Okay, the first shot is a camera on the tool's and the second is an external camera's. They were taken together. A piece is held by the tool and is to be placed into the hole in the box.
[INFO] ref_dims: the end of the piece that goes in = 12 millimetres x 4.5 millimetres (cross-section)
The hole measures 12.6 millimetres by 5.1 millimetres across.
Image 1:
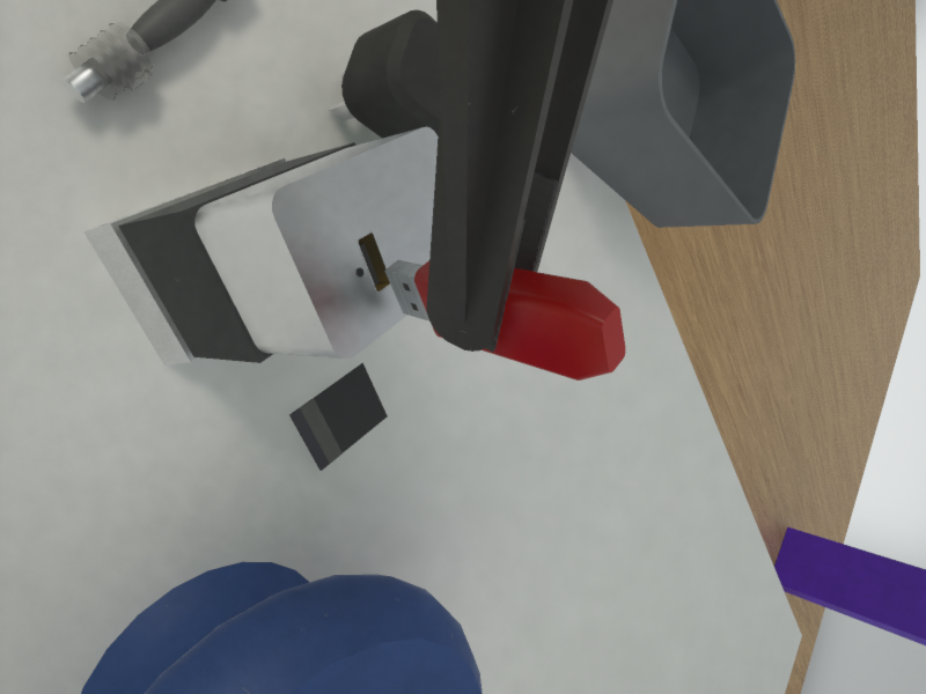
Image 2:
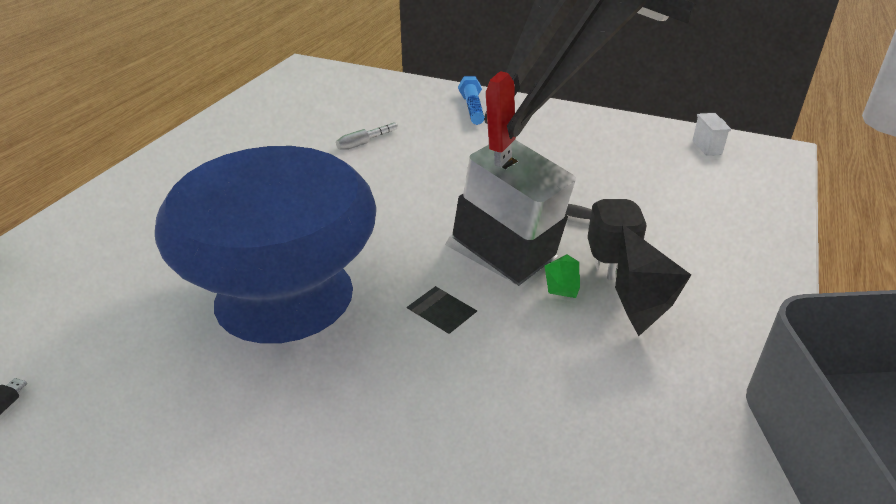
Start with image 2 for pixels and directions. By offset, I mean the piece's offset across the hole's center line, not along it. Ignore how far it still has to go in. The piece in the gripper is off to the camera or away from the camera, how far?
To the camera, 5.7 mm.
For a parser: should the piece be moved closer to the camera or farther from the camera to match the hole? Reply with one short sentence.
It should be moved farther from the camera.
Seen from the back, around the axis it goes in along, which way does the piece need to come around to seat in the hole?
Clockwise
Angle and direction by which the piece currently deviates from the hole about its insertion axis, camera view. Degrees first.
9° counterclockwise
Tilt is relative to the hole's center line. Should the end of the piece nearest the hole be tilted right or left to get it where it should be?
left
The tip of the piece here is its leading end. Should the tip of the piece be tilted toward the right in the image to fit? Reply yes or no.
no
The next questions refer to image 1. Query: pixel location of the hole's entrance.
(374, 262)
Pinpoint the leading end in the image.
(400, 287)
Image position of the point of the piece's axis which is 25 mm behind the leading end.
(483, 307)
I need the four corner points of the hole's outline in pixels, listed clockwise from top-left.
(357, 240), (372, 231), (391, 282), (377, 292)
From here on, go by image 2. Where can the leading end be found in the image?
(503, 161)
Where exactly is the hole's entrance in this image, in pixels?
(508, 163)
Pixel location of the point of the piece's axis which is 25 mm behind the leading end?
(501, 124)
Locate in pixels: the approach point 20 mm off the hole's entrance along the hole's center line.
(514, 134)
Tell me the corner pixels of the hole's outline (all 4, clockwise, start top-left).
(498, 165), (512, 157), (518, 161), (505, 169)
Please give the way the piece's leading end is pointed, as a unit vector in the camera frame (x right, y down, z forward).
[0.10, 0.73, 0.68]
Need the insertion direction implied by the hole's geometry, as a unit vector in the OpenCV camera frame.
[-0.12, 0.72, 0.69]
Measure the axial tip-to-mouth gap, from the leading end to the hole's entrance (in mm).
4.5 mm
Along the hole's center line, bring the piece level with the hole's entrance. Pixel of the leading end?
(502, 167)
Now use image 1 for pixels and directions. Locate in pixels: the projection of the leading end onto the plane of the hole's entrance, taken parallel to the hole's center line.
(386, 287)
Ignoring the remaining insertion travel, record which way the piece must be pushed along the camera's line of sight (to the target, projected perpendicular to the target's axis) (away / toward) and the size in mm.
Toward, 2.9 mm
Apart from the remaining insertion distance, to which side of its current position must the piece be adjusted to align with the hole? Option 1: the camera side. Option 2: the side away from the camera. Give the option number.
1
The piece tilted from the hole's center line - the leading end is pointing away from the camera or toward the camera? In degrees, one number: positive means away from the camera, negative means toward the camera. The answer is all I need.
+6
